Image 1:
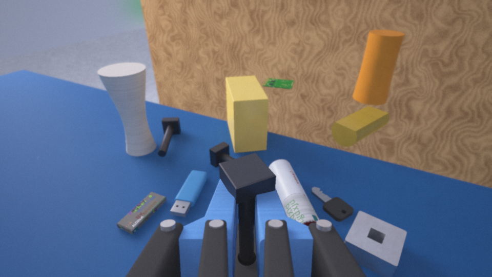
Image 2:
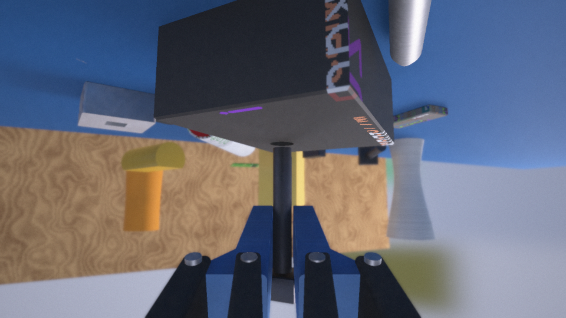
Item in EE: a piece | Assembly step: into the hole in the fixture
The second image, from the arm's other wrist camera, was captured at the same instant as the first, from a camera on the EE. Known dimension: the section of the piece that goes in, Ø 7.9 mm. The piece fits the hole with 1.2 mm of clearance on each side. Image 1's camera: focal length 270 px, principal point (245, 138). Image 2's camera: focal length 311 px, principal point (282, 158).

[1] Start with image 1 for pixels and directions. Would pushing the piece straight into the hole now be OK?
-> Yes. It's lined up and straight, so slide it straight in.
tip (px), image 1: (246, 254)
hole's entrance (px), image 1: (246, 257)
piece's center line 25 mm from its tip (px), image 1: (246, 223)
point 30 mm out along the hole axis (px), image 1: (247, 219)
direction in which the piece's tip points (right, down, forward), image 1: [0.00, 0.85, 0.53]
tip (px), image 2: (282, 148)
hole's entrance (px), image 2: (281, 143)
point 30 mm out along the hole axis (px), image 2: (281, 215)
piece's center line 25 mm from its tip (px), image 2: (282, 207)
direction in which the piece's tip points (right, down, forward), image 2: [0.00, -0.99, 0.13]
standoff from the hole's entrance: 1.9 mm
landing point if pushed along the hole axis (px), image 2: (282, 143)
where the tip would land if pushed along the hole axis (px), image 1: (246, 256)
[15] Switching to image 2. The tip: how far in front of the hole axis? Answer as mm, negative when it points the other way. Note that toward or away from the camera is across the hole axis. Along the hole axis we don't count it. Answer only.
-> -0.1
